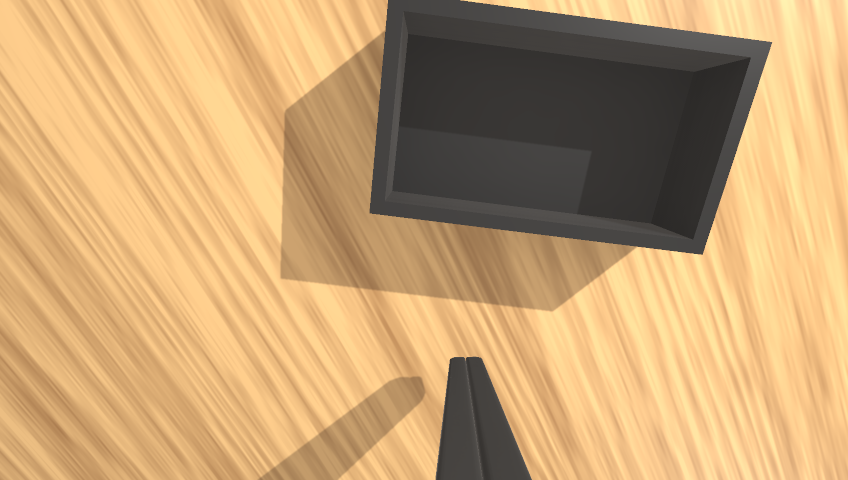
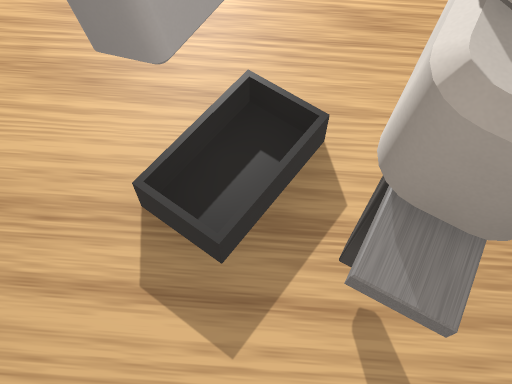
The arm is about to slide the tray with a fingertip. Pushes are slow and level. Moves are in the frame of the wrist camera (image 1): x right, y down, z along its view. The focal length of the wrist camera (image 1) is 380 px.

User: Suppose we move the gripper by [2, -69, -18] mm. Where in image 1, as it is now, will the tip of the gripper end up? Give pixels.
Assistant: [477, 158]

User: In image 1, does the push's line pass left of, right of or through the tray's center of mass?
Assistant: Left of it

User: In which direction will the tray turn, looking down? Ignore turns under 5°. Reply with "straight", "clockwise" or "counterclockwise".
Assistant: clockwise
